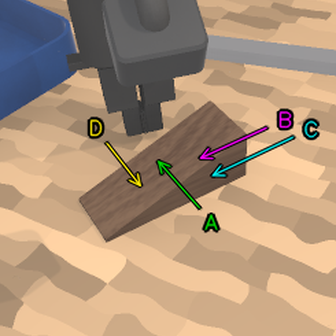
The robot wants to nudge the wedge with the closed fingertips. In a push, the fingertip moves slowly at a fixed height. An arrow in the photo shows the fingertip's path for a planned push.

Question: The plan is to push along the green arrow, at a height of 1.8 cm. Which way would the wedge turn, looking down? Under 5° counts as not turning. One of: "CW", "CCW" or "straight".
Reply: CW
